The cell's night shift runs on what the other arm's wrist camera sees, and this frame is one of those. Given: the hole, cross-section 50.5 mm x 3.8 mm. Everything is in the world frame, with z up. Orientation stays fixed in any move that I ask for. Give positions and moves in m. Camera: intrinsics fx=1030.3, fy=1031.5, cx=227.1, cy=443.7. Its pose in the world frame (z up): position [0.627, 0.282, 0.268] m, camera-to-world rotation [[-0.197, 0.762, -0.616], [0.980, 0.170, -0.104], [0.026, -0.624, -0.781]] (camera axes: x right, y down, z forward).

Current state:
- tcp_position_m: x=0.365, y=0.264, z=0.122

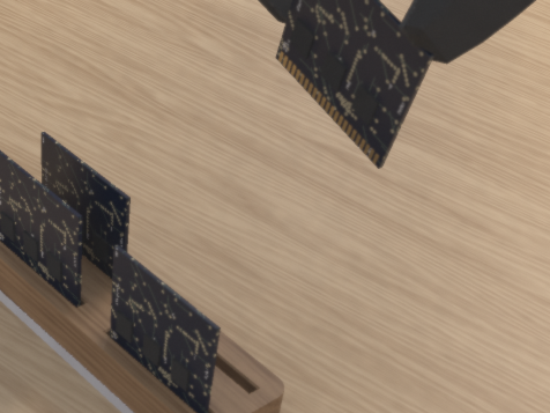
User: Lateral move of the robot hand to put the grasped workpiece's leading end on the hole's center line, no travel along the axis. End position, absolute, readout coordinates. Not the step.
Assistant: x=0.385, y=0.239, z=0.126
